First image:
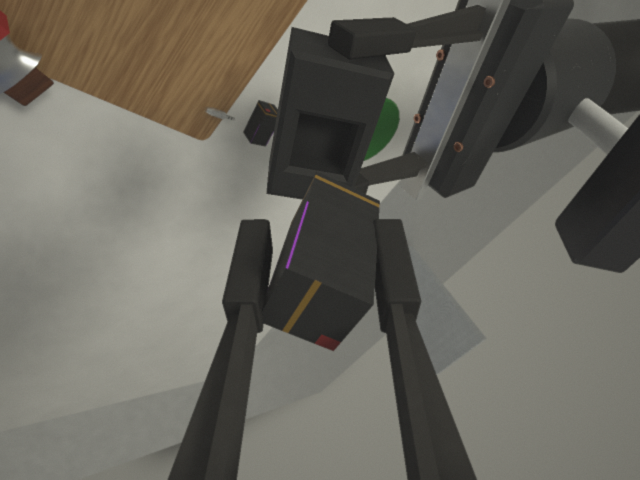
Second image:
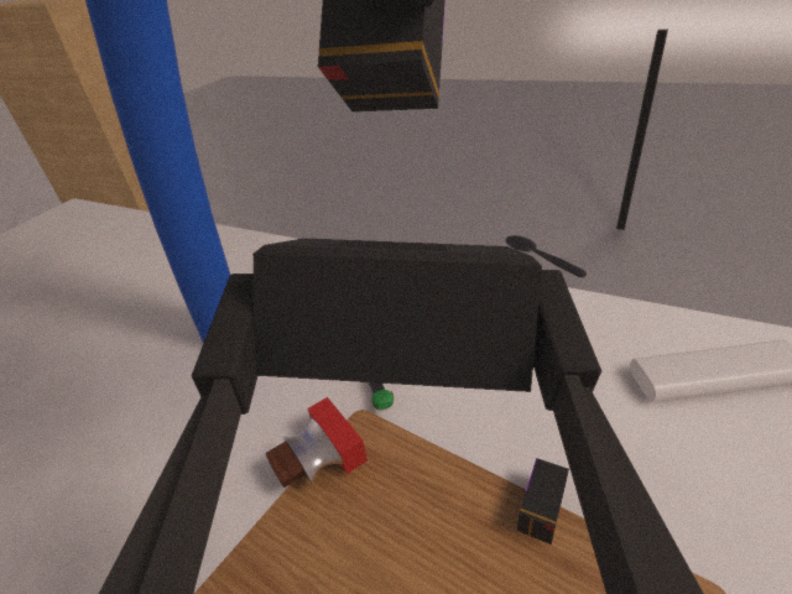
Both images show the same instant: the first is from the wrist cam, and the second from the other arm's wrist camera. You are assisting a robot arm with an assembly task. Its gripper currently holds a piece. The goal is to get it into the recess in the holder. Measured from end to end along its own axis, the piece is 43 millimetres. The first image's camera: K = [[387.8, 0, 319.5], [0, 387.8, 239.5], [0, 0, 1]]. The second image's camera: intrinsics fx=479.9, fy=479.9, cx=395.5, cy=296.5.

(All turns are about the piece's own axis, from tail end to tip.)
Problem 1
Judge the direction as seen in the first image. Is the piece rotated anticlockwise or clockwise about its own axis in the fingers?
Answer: Clockwise

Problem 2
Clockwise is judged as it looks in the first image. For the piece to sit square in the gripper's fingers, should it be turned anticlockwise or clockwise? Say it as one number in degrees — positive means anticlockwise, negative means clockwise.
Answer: 24

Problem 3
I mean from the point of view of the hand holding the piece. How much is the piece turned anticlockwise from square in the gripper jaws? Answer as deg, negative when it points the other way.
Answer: -24

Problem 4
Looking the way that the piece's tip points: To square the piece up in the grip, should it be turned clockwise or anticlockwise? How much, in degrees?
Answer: 24 deg anticlockwise
